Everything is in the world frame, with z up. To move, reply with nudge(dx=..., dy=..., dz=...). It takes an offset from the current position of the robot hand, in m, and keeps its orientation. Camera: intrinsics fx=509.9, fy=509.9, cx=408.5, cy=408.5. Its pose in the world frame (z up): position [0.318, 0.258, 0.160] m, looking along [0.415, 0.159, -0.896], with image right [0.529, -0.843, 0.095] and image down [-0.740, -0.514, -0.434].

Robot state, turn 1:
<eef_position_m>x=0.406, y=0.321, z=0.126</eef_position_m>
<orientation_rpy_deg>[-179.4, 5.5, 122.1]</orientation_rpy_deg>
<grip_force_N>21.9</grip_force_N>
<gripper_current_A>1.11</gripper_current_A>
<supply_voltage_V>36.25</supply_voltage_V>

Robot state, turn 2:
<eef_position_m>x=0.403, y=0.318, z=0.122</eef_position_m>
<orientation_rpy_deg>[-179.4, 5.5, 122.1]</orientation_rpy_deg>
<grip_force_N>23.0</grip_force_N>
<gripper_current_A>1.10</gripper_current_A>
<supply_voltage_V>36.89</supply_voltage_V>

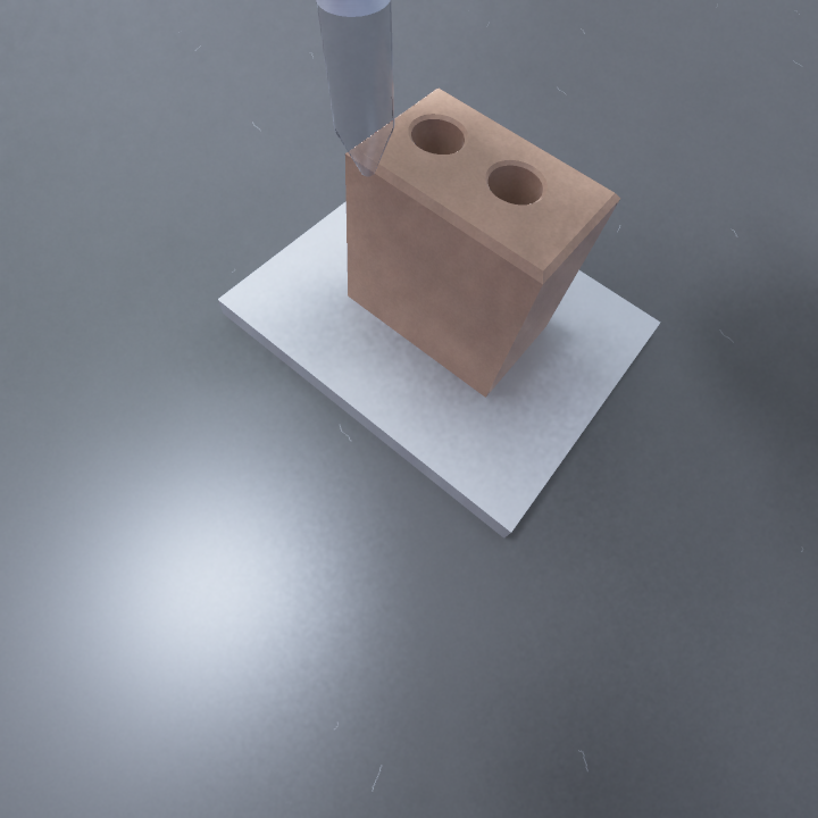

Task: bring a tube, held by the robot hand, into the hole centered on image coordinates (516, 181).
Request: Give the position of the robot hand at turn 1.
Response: x=0.406, y=0.321, z=0.126
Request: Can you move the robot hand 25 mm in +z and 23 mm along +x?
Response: nudge(dx=0.023, dy=0.000, dz=0.025)
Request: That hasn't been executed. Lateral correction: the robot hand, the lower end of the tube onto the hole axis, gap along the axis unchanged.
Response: nudge(dx=0.027, dy=-0.028, dz=0.000)
